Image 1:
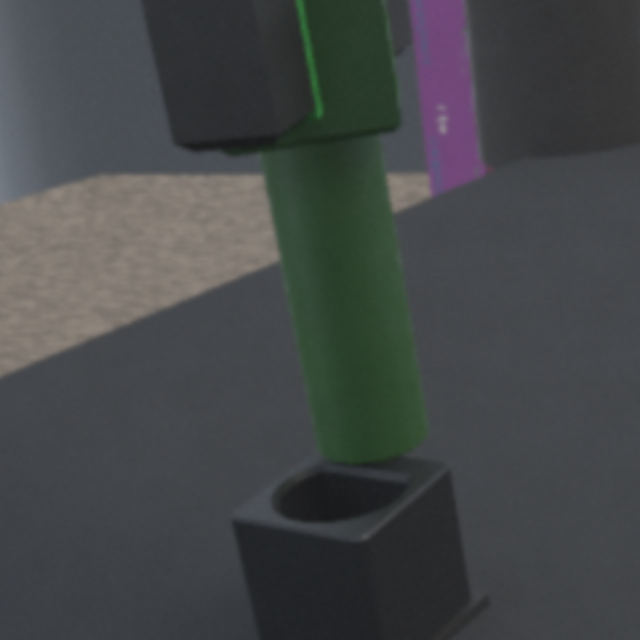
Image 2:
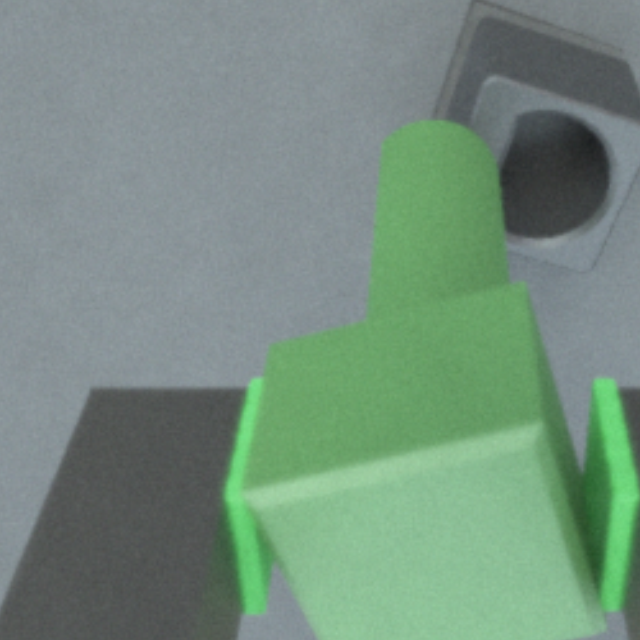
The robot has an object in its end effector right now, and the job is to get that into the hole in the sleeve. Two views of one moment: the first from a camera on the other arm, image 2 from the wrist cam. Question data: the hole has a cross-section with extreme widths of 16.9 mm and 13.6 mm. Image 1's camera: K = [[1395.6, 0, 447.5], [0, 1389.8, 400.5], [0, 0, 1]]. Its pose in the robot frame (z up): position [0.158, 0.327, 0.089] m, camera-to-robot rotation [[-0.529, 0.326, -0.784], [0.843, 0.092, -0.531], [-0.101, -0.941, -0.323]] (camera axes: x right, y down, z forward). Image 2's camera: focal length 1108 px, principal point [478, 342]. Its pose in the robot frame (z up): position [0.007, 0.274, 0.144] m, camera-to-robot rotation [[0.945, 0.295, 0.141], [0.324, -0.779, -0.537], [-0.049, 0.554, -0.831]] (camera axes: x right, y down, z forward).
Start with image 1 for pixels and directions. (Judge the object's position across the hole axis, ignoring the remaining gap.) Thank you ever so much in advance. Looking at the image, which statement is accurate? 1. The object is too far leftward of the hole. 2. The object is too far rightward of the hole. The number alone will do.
2

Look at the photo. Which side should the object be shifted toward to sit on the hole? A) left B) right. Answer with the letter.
A

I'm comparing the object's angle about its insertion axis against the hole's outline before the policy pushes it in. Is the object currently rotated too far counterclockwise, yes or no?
Yes.

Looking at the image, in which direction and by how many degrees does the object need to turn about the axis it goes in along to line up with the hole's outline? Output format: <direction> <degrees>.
clockwise 34

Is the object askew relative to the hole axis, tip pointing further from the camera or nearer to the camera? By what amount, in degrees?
0°

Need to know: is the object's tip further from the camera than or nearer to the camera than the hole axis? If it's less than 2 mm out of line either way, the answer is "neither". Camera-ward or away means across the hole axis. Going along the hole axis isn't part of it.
further

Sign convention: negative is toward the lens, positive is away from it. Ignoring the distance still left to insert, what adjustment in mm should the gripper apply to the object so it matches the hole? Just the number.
-12
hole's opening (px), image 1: [340, 488]
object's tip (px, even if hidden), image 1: [373, 441]
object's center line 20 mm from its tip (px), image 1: [349, 306]
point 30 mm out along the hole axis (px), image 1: [297, 270]
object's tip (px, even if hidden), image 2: [433, 178]
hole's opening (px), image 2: [542, 181]
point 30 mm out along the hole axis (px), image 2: [566, 320]
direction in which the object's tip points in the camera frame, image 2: [-0.03, -0.57, 0.82]
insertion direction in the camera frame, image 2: [-0.03, -0.58, 0.82]
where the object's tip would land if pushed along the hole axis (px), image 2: [433, 176]
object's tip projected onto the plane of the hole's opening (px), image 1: [374, 444]
